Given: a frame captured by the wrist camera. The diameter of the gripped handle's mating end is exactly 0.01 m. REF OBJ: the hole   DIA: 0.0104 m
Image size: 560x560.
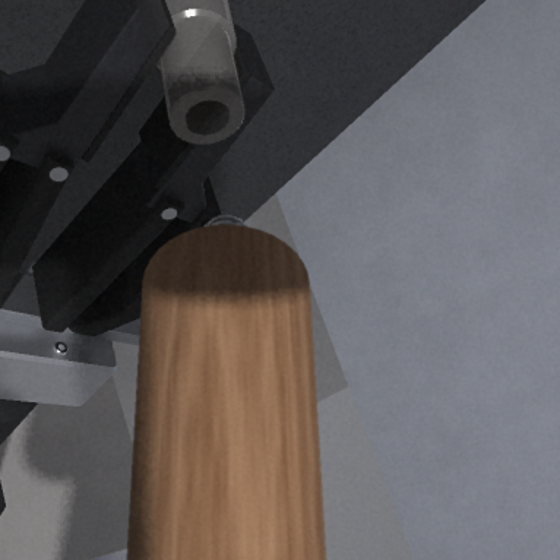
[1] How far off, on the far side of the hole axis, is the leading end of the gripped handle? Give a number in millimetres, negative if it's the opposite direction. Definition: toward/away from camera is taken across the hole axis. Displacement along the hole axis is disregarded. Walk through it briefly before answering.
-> Leading end at [226, 232], hole at [207, 118]
Gap along the axis ≈ 27.6 mm
Pushed straight in, it lands at [207, 131]
Its miss has a component of 12.7 px away from the camera
Scale that way ≈ 3.17 px/mm
Offset = 12.7 / 3.17 = 4.0 mm
Answer: 4.0

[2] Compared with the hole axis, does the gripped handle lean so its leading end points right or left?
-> right

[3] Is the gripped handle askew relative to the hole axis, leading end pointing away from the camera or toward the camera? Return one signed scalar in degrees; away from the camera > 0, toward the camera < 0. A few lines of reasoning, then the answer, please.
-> If it were straight, the gripped handle would be seen about 57° from end-on
It's seen about 38° from end-on
Its back end leans 57 - 38 = 19° toward the camera, so its leading end points away from the camera
Answer: 19

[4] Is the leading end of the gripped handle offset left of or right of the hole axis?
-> left
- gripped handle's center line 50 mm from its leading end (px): [226, 417]
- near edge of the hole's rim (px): [204, 101]
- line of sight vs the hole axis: 48°
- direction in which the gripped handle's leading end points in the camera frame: [-0.01, -0.80, 0.60]
